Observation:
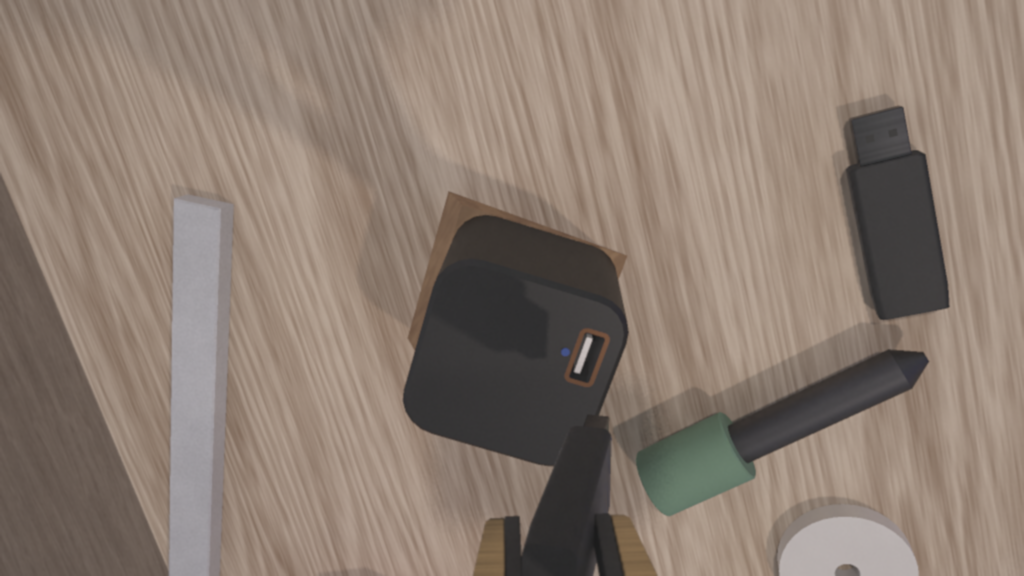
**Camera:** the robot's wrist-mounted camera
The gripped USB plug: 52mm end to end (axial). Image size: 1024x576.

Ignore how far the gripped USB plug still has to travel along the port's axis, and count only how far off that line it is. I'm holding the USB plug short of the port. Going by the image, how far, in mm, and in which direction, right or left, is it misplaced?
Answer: 1 mm, right

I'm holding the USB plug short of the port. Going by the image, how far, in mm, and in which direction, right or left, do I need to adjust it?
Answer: 1 mm, left

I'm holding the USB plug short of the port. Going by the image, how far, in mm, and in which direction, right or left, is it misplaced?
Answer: 1 mm, right

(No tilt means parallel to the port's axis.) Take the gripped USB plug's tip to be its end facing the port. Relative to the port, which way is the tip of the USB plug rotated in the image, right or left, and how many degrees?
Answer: Right, 10 degrees

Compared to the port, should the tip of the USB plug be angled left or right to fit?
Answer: Left.

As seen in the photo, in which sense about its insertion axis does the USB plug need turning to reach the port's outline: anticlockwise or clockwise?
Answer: clockwise

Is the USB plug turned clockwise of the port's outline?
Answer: No.

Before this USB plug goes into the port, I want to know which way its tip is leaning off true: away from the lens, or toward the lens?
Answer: Away from the lens

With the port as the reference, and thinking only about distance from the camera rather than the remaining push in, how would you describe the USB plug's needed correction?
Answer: Closer to the camera
